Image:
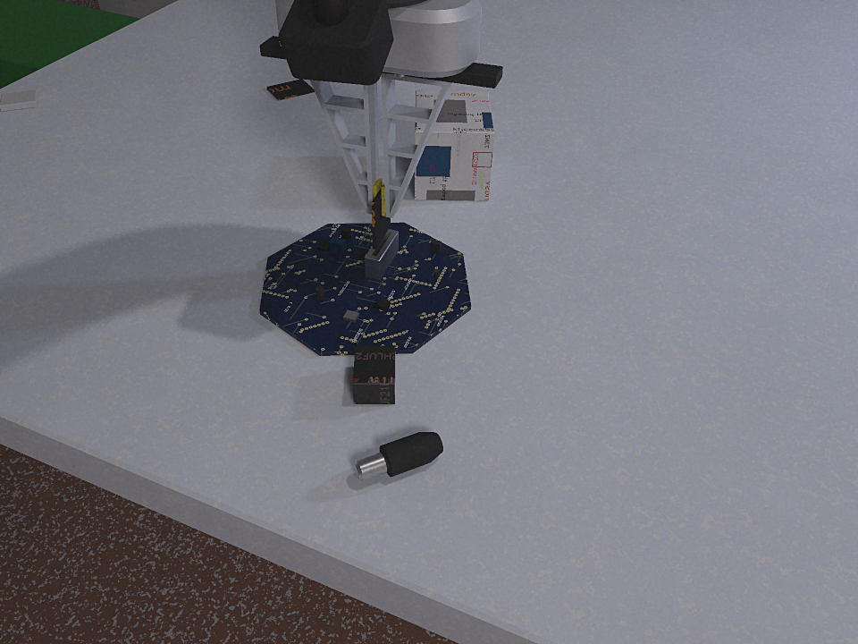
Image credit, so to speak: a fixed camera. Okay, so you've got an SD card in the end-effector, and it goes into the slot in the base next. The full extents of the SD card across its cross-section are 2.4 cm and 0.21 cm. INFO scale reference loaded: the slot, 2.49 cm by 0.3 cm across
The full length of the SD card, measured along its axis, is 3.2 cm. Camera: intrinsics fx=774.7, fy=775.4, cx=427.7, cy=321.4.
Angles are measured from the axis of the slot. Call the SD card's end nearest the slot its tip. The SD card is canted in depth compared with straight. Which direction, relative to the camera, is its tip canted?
Away from the camera
